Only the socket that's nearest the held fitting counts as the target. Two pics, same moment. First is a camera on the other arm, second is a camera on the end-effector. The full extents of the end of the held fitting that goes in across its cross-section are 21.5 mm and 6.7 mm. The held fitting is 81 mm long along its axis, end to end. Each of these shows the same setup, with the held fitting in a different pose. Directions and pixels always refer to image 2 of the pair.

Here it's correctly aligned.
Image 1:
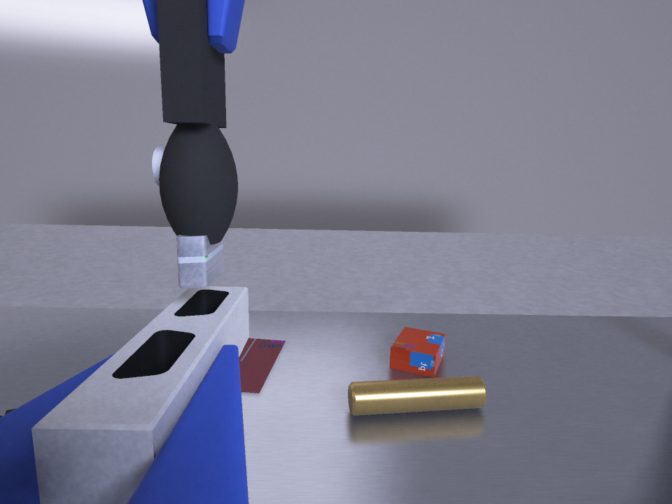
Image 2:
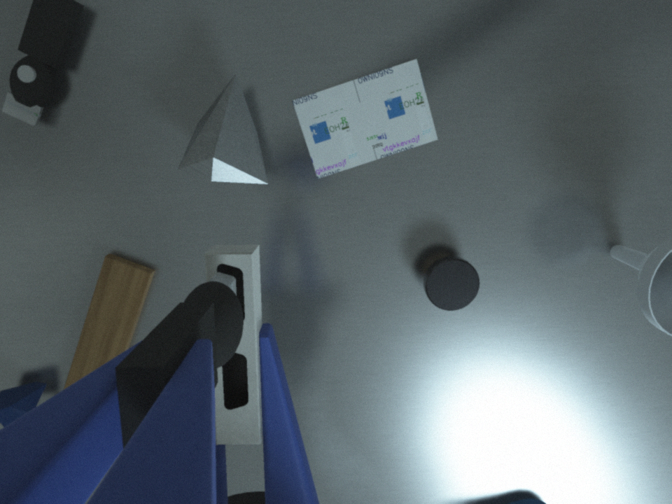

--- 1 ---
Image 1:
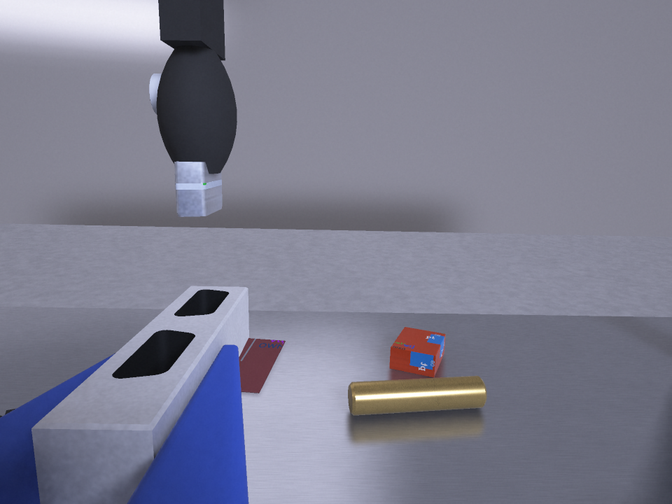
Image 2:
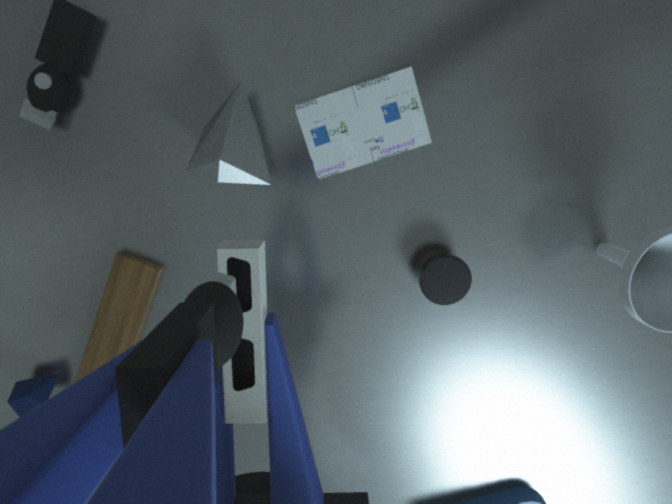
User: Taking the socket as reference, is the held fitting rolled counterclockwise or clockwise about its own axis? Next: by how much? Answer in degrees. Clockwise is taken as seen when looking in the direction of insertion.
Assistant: 0.0°
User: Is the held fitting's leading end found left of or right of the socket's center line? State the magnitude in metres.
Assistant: 0.000 m
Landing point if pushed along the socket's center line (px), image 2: (239, 283)
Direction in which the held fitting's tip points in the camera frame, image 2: [-0.02, -0.19, 0.98]
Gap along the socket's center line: 0.024 m
